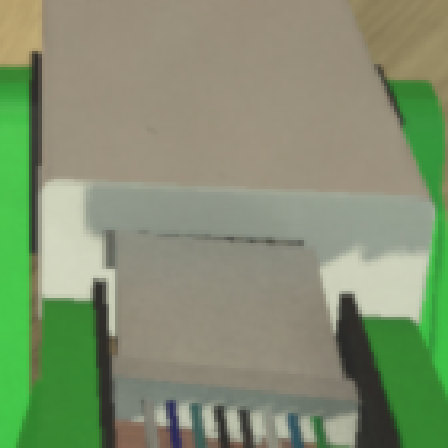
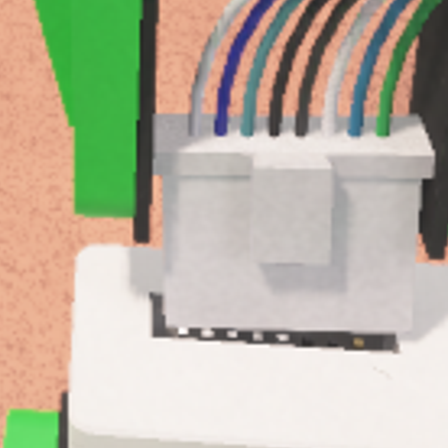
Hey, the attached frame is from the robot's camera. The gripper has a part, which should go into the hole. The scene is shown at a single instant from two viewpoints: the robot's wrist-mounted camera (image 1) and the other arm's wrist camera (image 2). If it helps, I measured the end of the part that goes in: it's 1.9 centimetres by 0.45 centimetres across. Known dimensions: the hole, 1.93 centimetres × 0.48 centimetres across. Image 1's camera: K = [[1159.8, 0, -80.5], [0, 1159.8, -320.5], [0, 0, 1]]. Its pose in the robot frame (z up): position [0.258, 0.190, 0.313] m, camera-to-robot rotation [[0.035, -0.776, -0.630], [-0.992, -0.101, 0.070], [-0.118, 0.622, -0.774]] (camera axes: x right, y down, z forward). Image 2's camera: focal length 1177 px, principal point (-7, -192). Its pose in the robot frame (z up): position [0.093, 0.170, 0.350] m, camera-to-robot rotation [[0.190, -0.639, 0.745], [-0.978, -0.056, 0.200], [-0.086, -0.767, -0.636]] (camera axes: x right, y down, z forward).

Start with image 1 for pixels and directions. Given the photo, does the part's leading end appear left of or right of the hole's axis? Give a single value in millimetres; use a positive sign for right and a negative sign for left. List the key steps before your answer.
Leading end at (212, 255), hole at (201, 254)
Gap along the axis ≈ 0.6 mm
Pushed straight in, it lands at (212, 250)
Its miss has a component of 10.7 px right
Scale that way ≈ 10.24 px/mm
Offset = 10.7 / 10.24 = 1.0 mm
So: 1.0
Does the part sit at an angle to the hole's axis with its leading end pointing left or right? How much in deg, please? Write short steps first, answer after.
Leading end at (212, 255)
10 mm back along its center line: (222, 341)
If it were straight, that would be at (228, 342)
The difference has a component of 4.9 px left
At about 11.23 px/mm, that's 4.9 / 11.23 = 0.4 mm
Its rear end leans asin(0.4 / 10) = 2° that way, so its leading end points right
So: 2° right
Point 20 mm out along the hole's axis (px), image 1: (233, 445)
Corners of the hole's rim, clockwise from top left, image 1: (104, 230), (303, 240), (300, 279), (103, 268)
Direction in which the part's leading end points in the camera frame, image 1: [0.15, -0.31, 0.94]
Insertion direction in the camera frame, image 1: [0.10, -0.33, 0.94]
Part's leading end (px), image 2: (283, 312)
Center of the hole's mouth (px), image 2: (271, 322)
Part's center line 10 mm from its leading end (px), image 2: (285, 209)
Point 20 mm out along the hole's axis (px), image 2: (288, 112)
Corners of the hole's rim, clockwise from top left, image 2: (149, 292), (388, 307), (401, 353), (151, 337)
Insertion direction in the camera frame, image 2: [0.02, 0.94, 0.35]
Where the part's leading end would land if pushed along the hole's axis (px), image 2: (282, 317)
